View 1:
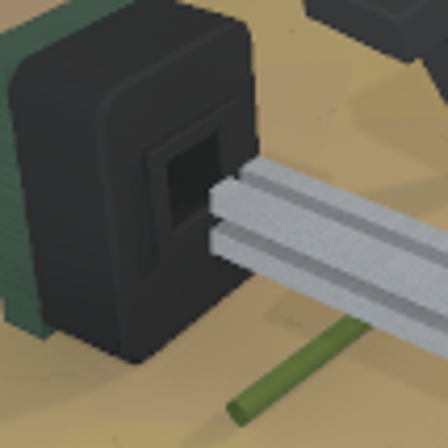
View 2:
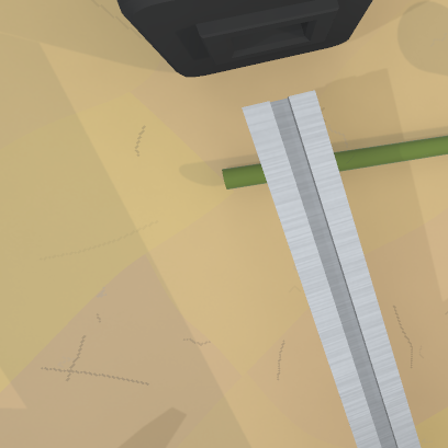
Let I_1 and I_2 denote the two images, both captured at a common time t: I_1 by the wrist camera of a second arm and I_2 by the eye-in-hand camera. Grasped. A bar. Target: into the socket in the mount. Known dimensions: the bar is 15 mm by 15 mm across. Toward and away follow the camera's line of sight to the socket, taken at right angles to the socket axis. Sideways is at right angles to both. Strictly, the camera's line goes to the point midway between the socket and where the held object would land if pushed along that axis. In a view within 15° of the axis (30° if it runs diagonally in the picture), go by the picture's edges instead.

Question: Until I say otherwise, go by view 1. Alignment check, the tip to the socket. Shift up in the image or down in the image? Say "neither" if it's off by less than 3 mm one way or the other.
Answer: neither

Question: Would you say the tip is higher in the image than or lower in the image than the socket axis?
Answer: Lower

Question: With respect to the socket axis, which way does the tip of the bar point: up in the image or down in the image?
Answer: Up

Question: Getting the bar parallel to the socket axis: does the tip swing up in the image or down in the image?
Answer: Down

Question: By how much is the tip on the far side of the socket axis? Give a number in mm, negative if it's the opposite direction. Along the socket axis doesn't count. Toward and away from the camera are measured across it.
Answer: -2.3

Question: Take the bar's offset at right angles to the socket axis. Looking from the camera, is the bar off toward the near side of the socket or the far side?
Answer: Near side

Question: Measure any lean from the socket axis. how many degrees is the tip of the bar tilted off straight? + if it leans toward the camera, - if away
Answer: +2°

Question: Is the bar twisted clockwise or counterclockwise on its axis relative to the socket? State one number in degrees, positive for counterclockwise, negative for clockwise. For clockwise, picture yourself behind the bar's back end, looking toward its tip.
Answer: 0

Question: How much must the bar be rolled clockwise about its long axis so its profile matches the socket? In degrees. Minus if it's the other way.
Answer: 0
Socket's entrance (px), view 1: (199, 180)
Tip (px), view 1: (235, 203)
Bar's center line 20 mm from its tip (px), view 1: (315, 237)
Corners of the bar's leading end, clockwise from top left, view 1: (210, 189), (258, 155), (259, 217), (212, 252)
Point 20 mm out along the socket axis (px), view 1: (275, 208)
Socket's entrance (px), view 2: (271, 40)
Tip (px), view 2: (277, 101)
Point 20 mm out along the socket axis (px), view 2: (301, 134)
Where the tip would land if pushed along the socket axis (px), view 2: (258, 42)
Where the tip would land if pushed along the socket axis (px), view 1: (190, 186)
